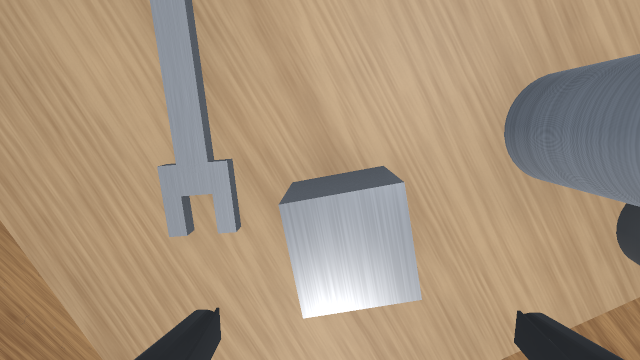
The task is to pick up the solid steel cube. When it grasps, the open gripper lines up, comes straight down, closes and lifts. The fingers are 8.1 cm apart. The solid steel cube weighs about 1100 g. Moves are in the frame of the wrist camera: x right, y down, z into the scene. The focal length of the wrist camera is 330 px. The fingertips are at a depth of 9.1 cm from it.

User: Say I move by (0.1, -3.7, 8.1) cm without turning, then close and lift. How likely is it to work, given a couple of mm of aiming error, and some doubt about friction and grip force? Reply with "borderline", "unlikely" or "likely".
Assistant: borderline

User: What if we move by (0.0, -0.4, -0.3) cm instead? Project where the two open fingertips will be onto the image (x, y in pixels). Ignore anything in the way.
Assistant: (217, 312) and (521, 314)

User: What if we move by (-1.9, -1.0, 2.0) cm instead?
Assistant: (183, 267) and (424, 269)

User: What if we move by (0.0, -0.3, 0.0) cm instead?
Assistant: (220, 311) and (515, 314)

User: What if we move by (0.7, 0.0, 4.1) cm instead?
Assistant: (267, 279) and (470, 280)

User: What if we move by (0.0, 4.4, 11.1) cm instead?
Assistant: (274, 316) and (407, 317)
